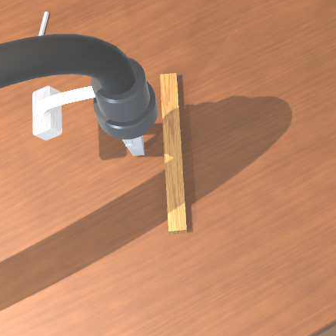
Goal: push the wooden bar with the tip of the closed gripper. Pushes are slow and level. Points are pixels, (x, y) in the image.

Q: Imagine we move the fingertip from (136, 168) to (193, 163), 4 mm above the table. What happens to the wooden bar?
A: It slides, and turns counterclockwise by about 20° (seen from above).
